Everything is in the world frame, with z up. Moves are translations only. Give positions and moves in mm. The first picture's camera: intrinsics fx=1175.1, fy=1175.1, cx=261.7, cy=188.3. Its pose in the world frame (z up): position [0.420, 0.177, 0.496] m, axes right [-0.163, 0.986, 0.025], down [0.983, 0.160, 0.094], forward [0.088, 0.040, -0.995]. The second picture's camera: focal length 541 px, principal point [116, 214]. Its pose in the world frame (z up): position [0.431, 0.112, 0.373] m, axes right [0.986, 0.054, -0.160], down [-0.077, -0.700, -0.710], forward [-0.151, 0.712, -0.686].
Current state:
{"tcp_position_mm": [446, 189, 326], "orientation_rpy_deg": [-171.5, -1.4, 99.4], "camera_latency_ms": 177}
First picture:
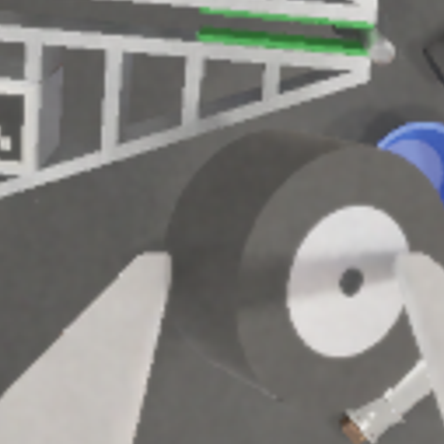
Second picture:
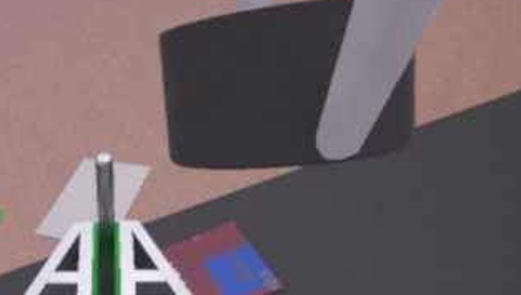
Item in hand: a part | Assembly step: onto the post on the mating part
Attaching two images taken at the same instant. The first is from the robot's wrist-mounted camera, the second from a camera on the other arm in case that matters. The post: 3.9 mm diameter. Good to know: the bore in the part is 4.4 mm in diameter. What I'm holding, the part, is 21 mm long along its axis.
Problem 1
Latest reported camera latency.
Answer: 177 ms
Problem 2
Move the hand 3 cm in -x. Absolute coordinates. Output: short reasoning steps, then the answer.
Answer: Now at [446, 189, 326]
Move by [-30, 0, 0]
x: 446 - 30 = 416
y: 189 + 0 = 189
z: 326 + 0 = 326
Answer: [416, 189, 326]
